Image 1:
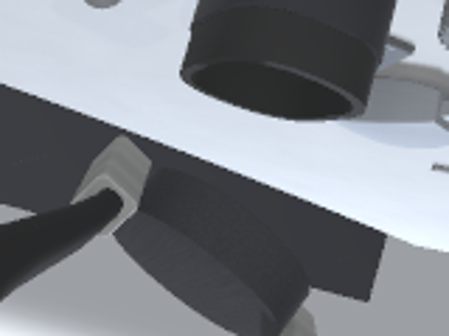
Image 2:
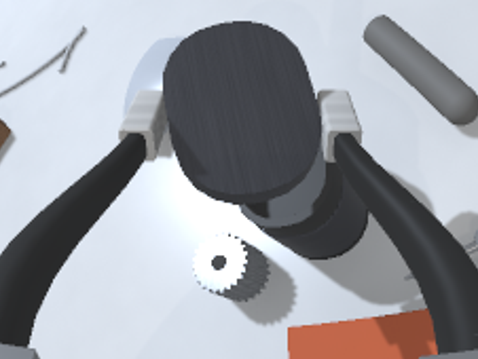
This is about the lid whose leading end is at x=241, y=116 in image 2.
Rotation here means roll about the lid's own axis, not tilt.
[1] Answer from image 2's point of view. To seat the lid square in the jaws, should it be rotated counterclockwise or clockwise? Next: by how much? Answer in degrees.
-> Clockwise, 13°
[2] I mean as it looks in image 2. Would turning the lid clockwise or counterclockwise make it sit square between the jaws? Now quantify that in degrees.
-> Clockwise, 13°
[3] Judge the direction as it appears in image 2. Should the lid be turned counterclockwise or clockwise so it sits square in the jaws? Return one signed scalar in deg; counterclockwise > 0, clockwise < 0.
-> -13
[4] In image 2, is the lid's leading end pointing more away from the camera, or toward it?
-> Away
